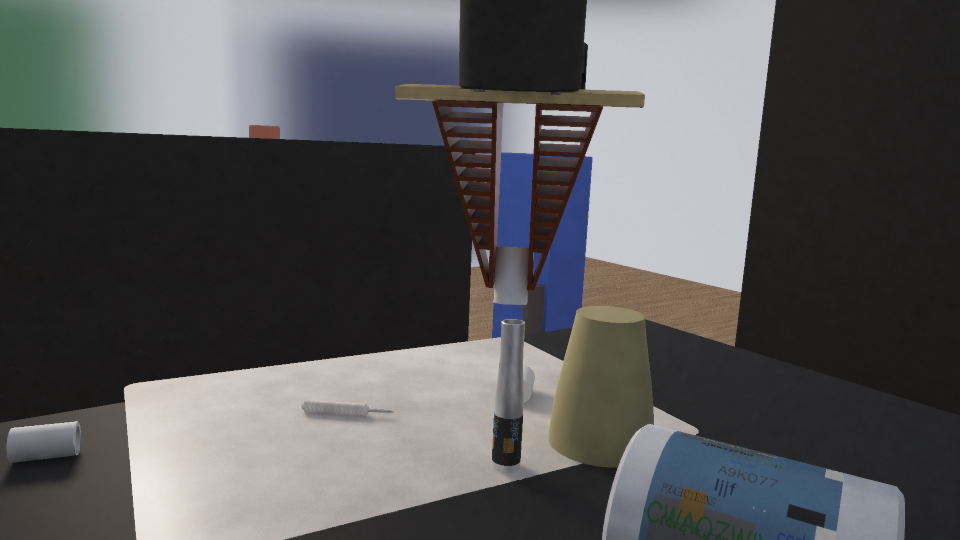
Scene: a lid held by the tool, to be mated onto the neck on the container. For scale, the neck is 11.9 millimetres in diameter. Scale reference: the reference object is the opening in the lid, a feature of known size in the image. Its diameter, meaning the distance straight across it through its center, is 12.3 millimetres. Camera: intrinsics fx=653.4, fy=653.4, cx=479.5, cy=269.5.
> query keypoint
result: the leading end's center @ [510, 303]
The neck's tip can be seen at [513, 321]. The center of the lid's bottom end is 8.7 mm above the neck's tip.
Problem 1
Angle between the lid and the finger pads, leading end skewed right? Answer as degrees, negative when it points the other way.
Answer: 1
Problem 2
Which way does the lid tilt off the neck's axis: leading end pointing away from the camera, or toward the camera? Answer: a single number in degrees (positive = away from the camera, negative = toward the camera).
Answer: -10
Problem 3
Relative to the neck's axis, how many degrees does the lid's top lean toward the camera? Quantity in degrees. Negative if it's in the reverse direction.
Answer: -10
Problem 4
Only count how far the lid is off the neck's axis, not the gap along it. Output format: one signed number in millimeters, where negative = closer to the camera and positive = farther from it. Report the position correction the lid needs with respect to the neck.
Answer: -3
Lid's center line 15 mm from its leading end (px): [511, 274]
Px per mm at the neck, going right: 2.0
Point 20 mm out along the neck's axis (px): [515, 283]
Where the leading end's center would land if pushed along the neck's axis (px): [509, 320]
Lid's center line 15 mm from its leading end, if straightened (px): [511, 274]
